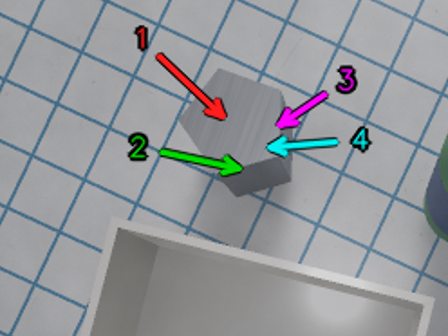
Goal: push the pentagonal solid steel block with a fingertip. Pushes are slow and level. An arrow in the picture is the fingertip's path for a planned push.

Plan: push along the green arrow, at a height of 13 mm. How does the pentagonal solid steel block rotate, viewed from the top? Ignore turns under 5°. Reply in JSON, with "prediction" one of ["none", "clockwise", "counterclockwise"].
{"prediction": "counterclockwise"}
